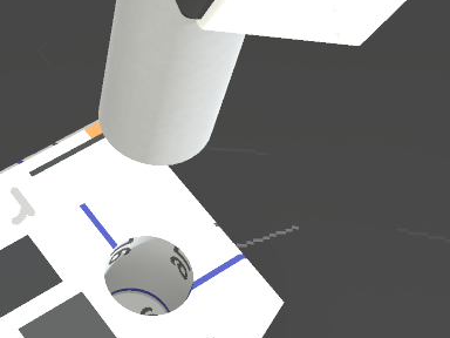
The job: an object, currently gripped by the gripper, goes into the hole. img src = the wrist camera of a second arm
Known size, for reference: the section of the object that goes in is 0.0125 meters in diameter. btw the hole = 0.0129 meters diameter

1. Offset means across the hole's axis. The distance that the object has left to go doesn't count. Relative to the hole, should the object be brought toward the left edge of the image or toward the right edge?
It should be brought toward the right edge.
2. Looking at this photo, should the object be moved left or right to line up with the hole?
It should be moved right.
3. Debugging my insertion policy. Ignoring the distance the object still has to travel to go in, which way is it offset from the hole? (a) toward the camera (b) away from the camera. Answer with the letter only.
a
